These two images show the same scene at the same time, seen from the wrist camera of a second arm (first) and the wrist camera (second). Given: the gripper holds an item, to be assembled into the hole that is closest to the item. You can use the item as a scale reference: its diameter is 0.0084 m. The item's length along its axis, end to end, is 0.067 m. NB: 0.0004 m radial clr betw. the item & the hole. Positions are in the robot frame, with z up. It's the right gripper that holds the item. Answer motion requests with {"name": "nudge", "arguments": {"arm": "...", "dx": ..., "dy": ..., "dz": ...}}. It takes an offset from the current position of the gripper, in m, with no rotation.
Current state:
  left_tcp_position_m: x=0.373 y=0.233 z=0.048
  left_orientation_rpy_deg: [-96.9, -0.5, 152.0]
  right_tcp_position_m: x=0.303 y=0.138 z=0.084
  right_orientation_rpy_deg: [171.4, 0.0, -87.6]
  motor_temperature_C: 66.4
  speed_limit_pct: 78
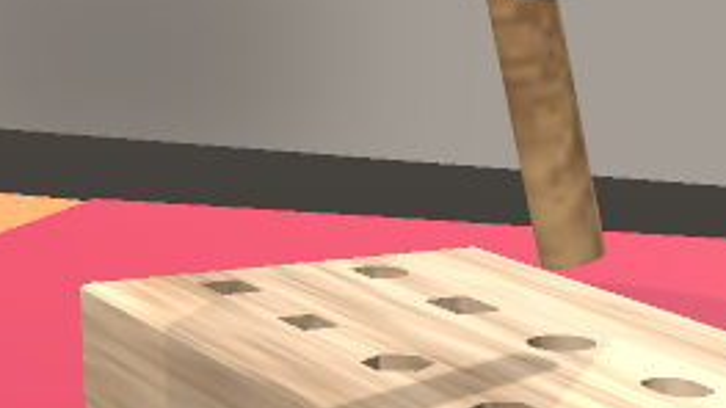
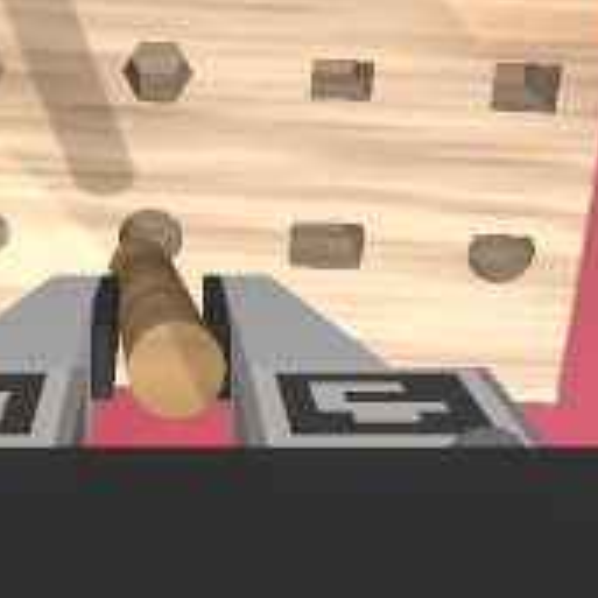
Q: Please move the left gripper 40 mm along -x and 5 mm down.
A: {"name": "nudge", "arguments": {"arm": "left", "dx": -0.040, "dy": 0.000, "dz": -0.005}}
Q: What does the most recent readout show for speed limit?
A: 78%
